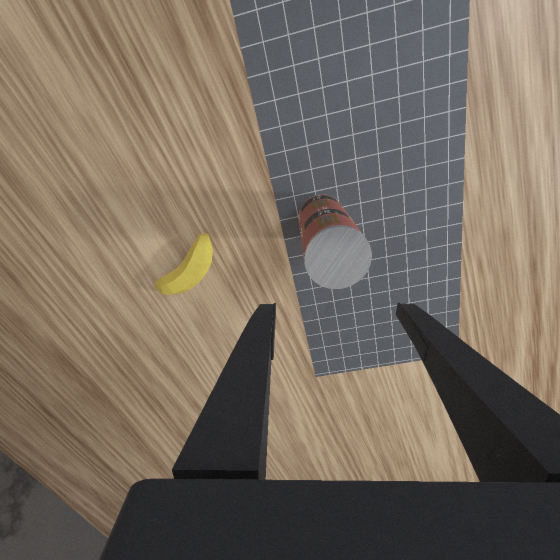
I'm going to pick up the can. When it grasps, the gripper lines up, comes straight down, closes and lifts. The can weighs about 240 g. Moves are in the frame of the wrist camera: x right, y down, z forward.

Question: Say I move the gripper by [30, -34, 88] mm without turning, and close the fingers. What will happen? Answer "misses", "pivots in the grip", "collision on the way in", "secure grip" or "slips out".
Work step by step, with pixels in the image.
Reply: Open fingertips: [311, 259] and [392, 258]
Their height above the table: 114 mm
Way in: a finger hits the can at [312, 272].
Answer: collision on the way in
